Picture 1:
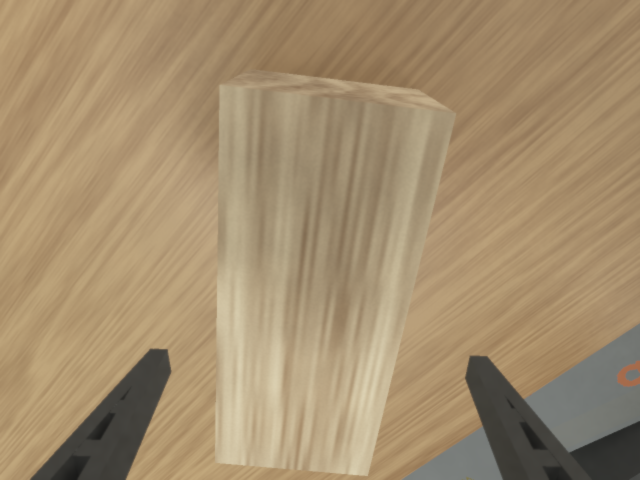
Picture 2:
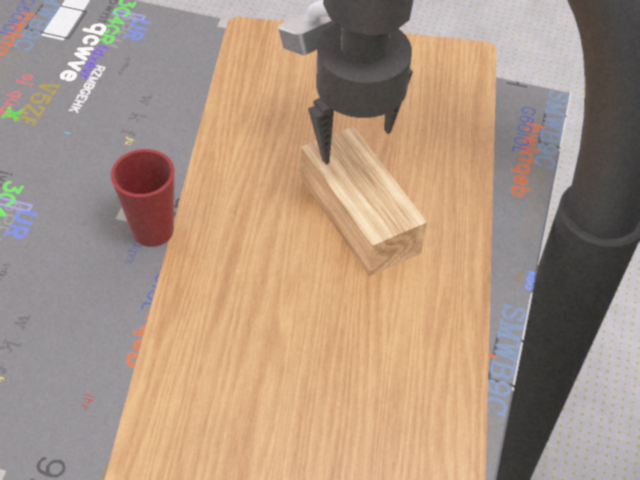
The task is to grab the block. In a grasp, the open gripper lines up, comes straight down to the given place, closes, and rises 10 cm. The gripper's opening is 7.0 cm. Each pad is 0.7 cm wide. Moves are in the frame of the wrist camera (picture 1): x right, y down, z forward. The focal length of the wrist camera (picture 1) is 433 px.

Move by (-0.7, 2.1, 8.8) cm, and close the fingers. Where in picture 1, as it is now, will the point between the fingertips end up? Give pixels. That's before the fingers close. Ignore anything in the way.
(303, 355)

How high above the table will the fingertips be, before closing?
1.8 cm

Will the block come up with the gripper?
Yes.

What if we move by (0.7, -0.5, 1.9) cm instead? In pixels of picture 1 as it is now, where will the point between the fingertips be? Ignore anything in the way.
(345, 327)

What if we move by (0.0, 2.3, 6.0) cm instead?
(318, 379)

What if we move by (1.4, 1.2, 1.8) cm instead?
(369, 388)

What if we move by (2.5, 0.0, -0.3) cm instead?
(429, 367)

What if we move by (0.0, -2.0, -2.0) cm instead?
(317, 285)

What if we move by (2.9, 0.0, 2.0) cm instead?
(420, 343)

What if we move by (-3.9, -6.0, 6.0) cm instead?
(214, 157)

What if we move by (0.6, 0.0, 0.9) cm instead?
(343, 354)
